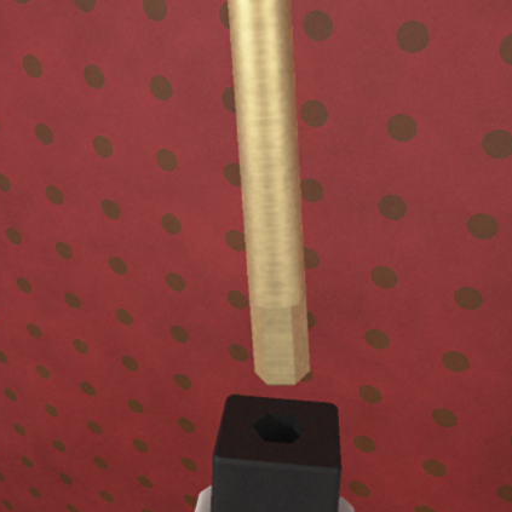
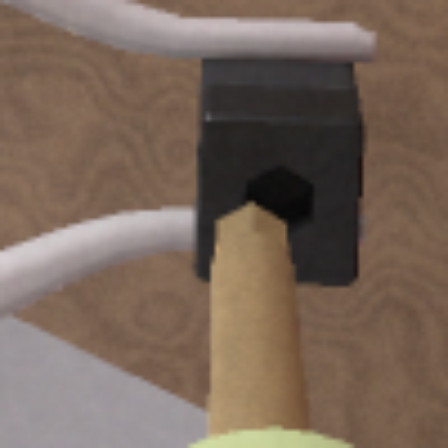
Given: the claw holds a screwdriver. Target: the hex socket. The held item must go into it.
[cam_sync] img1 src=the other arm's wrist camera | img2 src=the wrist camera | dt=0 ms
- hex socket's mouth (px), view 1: [279, 428]
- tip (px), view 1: [282, 374]
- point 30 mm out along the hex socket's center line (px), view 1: [292, 199]
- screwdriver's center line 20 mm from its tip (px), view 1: [272, 213]
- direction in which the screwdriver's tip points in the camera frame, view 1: [0.06, 0.97, 0.22]
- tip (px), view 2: [250, 240]
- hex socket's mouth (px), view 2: [279, 202]
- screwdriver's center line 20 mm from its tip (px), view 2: [254, 310]
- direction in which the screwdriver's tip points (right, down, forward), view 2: [0.00, -0.07, 1.00]
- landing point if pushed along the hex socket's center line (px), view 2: [249, 201]
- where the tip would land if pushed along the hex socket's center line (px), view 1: [278, 440]
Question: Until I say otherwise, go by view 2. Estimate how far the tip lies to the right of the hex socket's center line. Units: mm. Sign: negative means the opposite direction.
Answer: -2.6
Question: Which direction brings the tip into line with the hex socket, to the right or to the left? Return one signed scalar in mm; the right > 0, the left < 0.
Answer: 2.6
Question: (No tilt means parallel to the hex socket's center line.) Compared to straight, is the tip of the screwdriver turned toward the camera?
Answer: No
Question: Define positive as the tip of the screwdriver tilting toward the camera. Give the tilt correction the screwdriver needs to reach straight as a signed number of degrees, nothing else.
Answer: 6
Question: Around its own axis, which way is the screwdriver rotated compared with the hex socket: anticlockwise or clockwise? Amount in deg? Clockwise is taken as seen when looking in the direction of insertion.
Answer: 0°
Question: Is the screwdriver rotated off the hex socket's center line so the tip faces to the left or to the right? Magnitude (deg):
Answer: 0°
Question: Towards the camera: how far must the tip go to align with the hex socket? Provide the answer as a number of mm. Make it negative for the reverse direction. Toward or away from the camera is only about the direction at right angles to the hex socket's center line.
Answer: -0.2
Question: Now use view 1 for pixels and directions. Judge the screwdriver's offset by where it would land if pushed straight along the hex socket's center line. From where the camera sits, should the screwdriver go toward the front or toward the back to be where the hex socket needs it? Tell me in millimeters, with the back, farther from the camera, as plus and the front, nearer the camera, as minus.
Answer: +2.6 mm
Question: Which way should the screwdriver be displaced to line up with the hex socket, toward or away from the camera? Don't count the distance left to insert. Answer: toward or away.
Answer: away
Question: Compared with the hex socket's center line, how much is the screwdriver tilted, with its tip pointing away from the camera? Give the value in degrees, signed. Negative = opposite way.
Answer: 0
